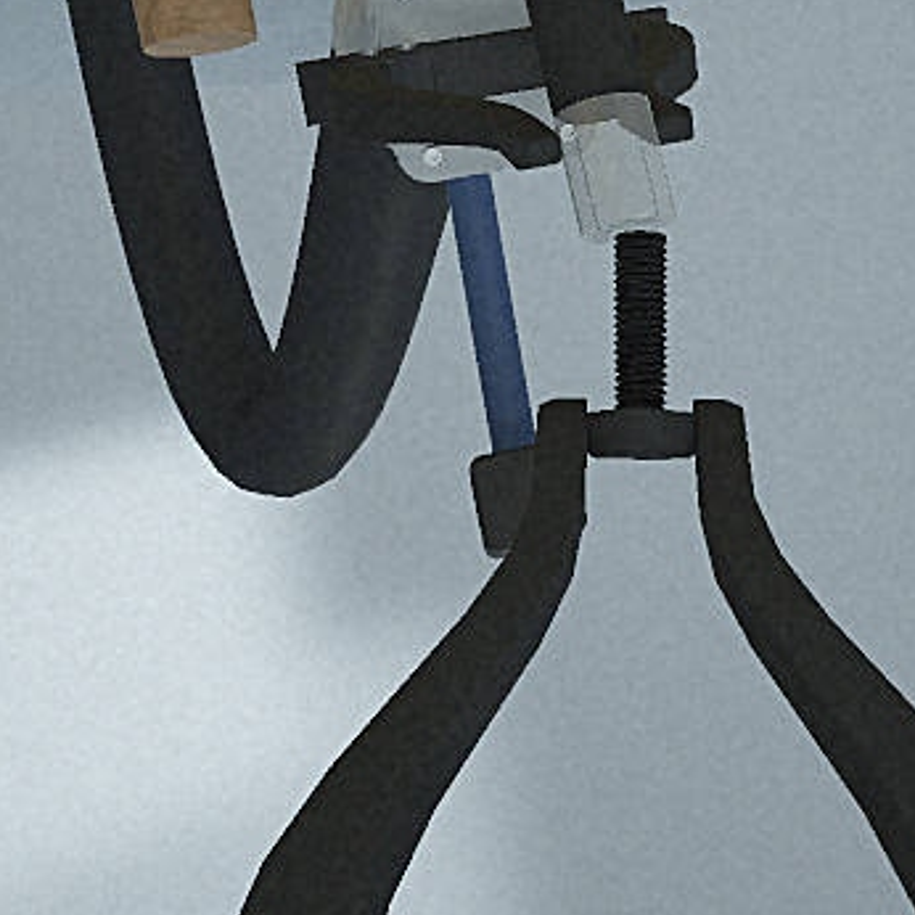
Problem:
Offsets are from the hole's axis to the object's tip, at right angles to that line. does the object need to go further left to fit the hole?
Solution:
yes

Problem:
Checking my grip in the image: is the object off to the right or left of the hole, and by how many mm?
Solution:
Right, 1.3 mm

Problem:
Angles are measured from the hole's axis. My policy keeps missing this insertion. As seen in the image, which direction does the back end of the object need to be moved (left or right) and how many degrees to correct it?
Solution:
Right, 13.5 degrees
